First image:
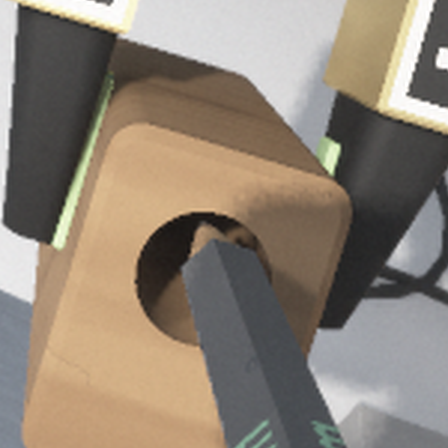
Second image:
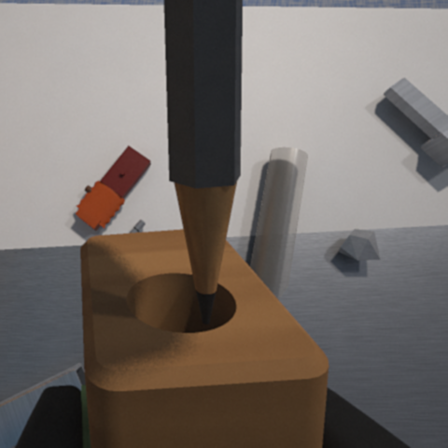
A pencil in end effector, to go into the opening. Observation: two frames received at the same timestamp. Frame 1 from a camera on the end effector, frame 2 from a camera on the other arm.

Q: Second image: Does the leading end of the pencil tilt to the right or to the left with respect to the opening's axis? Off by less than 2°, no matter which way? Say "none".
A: none
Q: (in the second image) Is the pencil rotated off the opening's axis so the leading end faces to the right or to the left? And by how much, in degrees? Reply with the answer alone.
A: right, 0.4°
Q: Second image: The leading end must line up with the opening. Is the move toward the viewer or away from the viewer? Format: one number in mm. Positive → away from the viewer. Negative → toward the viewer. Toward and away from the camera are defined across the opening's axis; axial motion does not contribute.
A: +4.7
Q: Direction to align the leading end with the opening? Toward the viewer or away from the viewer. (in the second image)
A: away
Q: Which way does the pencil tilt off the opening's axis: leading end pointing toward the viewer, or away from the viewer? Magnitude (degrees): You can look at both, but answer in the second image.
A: toward, 0.5°
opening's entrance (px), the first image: (203, 279)
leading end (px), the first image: (202, 224)
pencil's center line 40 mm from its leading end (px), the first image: (260, 384)
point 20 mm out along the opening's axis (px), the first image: (226, 352)
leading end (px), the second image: (206, 322)
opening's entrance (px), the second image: (179, 299)
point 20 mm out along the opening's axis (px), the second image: (177, 147)
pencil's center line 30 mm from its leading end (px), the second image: (203, 56)
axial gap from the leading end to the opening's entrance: 0.2 mm
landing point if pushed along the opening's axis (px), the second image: (206, 323)
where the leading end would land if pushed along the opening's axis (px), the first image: (202, 223)
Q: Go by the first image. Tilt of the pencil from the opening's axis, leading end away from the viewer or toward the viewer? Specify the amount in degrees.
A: toward, 0.6°
